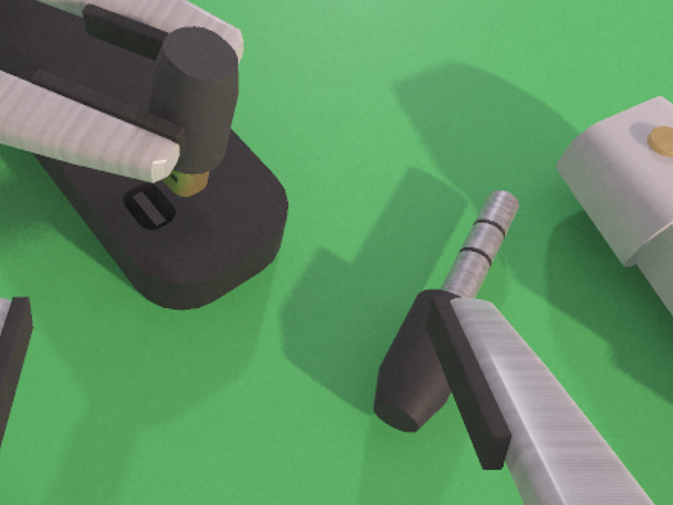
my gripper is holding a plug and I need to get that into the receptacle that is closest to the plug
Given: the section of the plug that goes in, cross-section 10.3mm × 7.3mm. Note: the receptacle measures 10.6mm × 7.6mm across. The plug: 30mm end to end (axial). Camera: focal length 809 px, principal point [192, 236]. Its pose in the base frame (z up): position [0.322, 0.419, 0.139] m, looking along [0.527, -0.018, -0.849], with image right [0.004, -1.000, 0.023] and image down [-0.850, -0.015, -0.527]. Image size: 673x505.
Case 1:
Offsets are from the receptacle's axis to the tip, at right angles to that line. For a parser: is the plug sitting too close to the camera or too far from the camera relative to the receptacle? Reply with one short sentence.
It is too far from the camera.

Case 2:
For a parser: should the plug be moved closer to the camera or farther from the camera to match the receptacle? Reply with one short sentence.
It should be moved closer to the camera.

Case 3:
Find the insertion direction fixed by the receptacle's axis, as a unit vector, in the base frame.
[0.00, 0.00, -1.00]

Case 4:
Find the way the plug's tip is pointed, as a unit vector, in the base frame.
[-0.06, 0.10, -0.99]

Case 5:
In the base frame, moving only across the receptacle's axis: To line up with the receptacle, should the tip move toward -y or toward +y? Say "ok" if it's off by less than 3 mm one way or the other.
+y

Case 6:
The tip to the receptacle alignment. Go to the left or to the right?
Left

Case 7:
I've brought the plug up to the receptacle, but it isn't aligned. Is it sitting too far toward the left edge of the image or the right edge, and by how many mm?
The right edge, 5.8 mm

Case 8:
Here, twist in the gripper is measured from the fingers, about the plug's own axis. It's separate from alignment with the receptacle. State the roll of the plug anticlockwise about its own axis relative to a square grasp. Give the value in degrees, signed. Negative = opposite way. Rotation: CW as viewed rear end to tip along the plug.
-24

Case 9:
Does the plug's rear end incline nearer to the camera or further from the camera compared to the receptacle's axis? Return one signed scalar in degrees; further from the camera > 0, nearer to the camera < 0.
+3

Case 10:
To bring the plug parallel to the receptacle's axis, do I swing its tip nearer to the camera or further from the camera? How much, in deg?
3° further

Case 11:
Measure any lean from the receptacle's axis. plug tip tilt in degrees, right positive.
-6

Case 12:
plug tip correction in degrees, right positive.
6
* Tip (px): [179, 174]
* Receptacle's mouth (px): [149, 206]
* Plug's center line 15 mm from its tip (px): [189, 118]
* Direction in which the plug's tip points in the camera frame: [-0.12, 0.57, 0.81]
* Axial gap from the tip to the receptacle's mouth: 8.5 mm
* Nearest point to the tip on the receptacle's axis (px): [147, 180]
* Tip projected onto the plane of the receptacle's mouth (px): [179, 201]
